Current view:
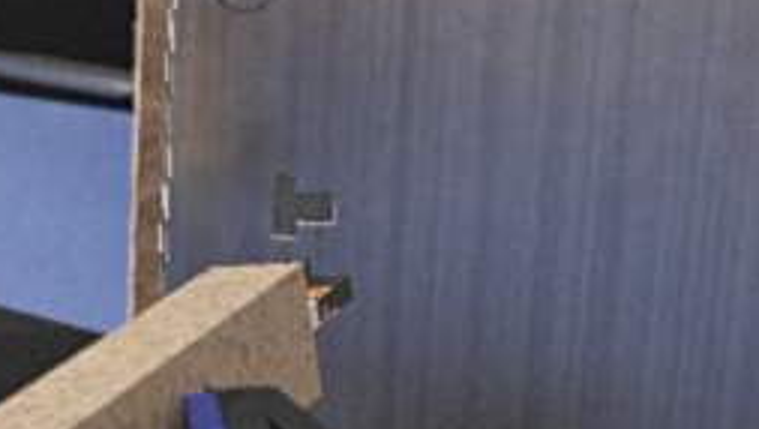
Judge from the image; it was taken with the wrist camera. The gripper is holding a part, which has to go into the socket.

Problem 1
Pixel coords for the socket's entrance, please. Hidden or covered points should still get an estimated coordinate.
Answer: (303, 208)

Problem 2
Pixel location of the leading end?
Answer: (323, 287)

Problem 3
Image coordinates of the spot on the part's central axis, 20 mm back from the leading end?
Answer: (221, 364)

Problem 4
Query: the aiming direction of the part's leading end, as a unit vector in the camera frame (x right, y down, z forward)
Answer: [0.46, -0.25, 0.85]

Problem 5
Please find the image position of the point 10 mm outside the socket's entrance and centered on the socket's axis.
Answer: (315, 236)

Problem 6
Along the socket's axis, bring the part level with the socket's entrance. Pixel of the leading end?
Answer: (296, 217)

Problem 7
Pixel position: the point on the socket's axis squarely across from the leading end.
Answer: (331, 277)

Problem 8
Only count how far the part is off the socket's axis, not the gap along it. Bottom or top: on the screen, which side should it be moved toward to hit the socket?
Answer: top

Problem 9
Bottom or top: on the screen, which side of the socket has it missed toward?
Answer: bottom

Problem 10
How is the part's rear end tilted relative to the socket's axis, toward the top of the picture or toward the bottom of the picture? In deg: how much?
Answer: Down, 1°

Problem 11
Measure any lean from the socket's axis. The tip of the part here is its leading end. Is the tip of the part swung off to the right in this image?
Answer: Yes.

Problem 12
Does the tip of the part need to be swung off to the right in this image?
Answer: No.

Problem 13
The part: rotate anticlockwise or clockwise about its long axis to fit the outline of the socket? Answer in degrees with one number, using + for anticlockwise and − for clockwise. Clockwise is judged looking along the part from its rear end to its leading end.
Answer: -11
